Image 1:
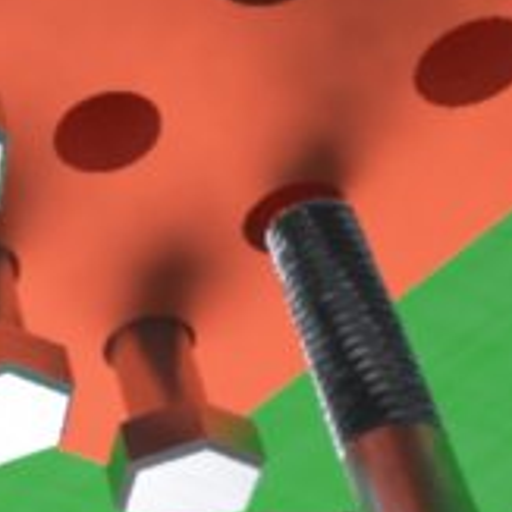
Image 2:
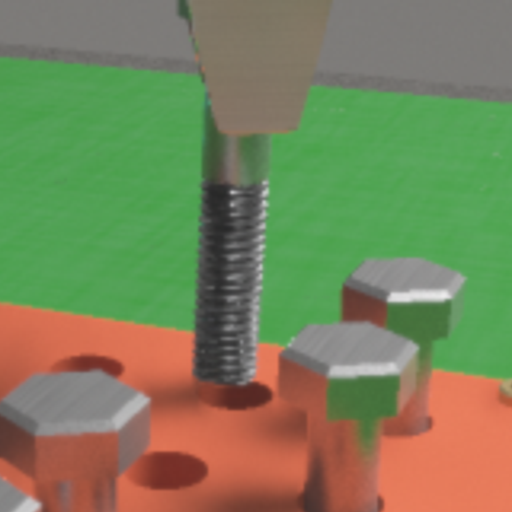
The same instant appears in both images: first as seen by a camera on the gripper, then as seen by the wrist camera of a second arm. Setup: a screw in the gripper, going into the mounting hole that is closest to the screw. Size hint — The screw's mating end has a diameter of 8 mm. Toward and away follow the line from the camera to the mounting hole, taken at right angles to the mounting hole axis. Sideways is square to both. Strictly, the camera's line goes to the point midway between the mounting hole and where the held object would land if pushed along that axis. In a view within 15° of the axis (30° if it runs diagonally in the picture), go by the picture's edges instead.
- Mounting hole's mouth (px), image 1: (294, 219)
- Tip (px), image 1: (310, 226)
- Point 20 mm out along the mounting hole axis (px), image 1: (365, 384)
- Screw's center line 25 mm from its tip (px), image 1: (395, 453)
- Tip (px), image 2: (223, 374)
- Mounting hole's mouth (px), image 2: (235, 393)
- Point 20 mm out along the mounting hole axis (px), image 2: (238, 236)
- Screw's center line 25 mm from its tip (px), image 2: (235, 173)
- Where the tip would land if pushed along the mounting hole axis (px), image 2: (223, 393)
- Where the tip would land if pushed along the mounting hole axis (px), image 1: (302, 207)

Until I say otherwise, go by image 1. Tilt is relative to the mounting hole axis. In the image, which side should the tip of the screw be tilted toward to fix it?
Left

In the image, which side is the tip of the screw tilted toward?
Right

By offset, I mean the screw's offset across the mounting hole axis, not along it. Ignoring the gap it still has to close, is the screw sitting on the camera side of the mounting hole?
Yes

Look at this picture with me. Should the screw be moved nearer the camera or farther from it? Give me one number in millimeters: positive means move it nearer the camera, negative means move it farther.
-1 mm

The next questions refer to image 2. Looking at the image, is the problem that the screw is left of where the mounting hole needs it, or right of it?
It's left of it.

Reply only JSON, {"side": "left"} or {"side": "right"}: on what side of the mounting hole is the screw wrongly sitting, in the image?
{"side": "left"}
